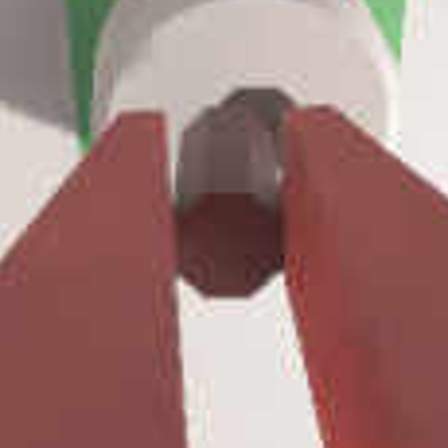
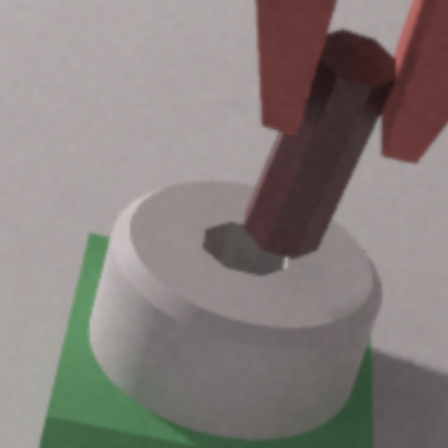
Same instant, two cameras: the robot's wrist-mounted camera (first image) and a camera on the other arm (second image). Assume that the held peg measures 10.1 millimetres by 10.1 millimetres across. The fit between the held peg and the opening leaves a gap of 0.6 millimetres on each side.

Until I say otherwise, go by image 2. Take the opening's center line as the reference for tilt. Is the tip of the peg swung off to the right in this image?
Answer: No.
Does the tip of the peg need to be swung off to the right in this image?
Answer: Yes.
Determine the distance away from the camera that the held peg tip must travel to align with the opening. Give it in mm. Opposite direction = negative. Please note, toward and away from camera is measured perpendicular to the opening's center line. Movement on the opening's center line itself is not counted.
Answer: -0.4
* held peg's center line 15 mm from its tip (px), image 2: (318, 145)
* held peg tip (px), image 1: (226, 148)
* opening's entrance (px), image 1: (256, 132)
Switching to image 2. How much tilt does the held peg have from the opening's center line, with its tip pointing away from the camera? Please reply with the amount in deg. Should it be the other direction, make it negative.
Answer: 9.1
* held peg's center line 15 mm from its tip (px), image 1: (226, 192)
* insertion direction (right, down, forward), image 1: [-0.03, -0.57, 0.82]
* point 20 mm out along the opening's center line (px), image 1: (274, 218)
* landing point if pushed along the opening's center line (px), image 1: (223, 132)
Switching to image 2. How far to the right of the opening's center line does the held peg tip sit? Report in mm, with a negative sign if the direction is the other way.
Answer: 3.7
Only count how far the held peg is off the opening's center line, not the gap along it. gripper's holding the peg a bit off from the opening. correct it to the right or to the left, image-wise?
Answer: to the left
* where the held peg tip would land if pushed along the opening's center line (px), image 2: (273, 254)
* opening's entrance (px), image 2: (246, 248)
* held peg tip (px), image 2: (281, 229)
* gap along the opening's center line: 4.2 mm
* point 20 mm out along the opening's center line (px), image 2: (284, 119)
